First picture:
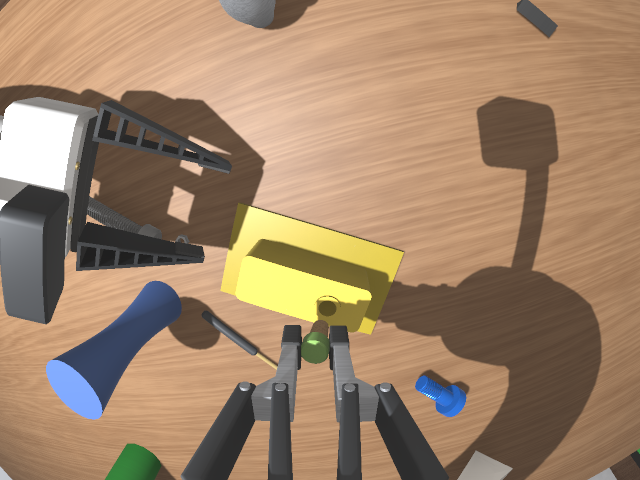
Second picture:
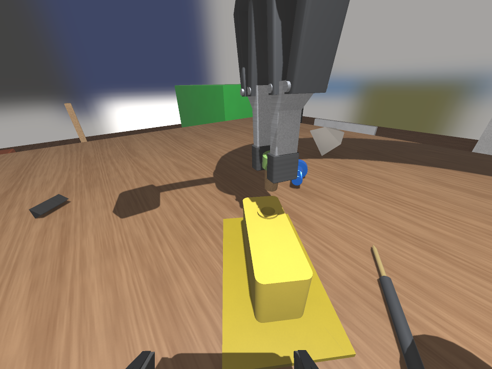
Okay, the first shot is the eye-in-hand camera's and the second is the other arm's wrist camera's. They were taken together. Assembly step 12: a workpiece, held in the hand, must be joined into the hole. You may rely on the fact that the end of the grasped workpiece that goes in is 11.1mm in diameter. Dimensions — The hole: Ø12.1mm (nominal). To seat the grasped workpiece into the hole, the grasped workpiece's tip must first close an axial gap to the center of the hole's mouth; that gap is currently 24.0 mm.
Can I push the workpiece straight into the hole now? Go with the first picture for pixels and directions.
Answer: No. Swing the workpiece's tail end 4° to the right, pivoting on its tip. Shift the workpiece 3.1 mm to the right. Then push it straight in.
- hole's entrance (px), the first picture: x=327, y=308
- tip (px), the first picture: x=320, y=326
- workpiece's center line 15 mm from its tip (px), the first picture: x=317, y=340
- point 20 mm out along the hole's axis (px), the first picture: x=326, y=323
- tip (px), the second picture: x=270, y=187
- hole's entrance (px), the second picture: x=267, y=210
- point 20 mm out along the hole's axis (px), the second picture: x=268, y=190
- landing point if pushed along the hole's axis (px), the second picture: x=269, y=212
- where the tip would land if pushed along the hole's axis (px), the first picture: x=322, y=308
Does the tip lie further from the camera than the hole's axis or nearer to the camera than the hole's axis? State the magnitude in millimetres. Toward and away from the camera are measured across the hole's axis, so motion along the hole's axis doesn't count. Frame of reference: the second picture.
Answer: 2.8 mm nearer
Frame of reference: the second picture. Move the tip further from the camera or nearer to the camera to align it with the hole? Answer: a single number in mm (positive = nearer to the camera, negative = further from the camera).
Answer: -2.8
